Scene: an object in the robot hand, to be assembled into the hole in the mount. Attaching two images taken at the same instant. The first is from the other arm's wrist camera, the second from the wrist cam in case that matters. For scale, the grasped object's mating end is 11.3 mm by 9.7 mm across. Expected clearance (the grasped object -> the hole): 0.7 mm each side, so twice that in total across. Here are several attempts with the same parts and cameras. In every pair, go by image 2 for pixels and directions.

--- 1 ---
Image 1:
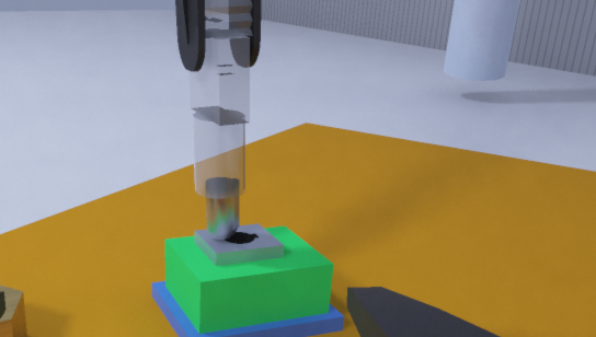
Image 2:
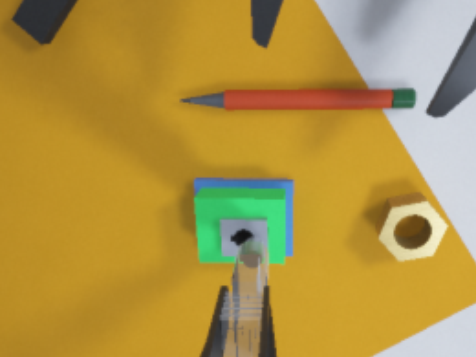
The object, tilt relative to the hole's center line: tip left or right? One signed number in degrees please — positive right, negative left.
-3

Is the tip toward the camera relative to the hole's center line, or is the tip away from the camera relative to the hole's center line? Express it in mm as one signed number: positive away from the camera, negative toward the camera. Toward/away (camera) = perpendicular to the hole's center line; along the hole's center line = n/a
0

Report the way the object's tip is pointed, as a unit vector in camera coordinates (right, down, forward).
[0.00, -0.41, 0.91]

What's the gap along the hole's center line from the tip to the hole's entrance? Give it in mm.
1 mm

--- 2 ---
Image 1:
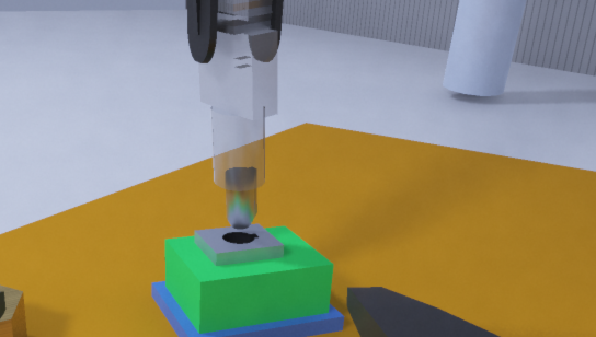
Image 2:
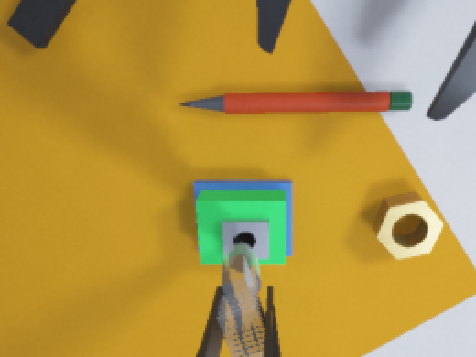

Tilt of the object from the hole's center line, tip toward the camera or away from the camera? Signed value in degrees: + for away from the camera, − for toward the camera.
5

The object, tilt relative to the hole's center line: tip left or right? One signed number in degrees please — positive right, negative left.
-5

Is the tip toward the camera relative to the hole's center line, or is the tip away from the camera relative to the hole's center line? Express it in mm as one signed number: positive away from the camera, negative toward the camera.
4

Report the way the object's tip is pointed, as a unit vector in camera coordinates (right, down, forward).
[-0.10, -0.35, 0.93]

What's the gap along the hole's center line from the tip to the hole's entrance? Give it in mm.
3 mm

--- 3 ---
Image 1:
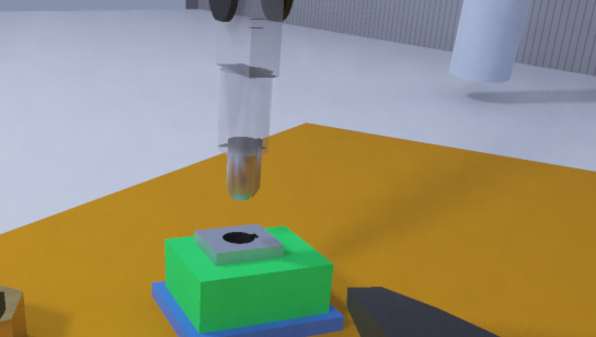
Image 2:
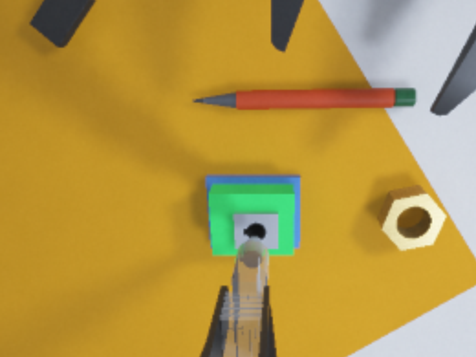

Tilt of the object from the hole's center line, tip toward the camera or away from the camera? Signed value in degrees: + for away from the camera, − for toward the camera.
0

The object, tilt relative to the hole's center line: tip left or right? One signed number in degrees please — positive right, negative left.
0

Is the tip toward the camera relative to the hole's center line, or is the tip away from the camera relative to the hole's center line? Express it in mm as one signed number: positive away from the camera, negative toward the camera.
0

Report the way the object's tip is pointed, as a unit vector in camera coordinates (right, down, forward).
[0.00, -0.41, 0.91]

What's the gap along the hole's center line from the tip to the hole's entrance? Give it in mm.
15 mm
